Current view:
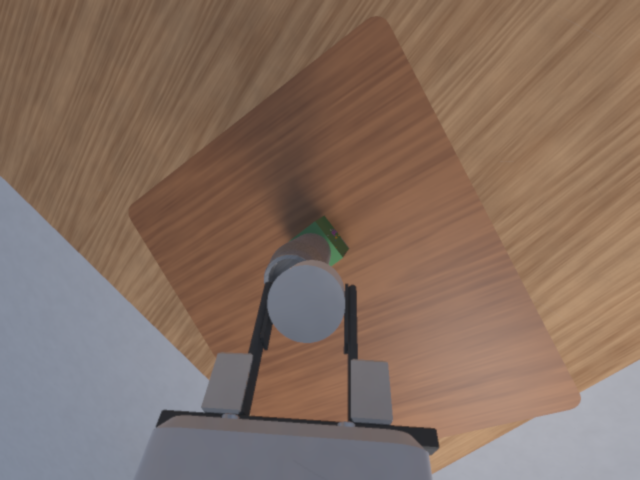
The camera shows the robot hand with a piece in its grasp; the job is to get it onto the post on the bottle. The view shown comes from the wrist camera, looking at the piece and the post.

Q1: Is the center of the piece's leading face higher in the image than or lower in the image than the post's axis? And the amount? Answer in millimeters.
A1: 4.1 mm lower
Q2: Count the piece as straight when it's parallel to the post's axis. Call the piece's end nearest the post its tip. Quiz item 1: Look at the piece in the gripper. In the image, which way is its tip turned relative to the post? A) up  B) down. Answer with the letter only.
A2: B
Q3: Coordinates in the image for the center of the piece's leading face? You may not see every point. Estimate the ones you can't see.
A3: (312, 292)
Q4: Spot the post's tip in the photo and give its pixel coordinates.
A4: (289, 279)
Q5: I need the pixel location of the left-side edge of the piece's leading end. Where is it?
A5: (280, 291)
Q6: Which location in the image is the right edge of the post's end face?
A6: (314, 280)
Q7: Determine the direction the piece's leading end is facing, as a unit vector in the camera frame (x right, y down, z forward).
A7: [0.07, -0.01, 1.00]
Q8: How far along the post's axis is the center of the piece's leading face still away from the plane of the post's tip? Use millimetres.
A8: 9.4 mm
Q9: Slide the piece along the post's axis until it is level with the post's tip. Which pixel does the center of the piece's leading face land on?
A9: (313, 287)
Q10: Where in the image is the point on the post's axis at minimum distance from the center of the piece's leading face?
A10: (286, 283)
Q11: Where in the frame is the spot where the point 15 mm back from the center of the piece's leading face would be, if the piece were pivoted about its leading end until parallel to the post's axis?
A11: (308, 300)
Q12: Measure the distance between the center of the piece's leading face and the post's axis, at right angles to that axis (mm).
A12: 13.8
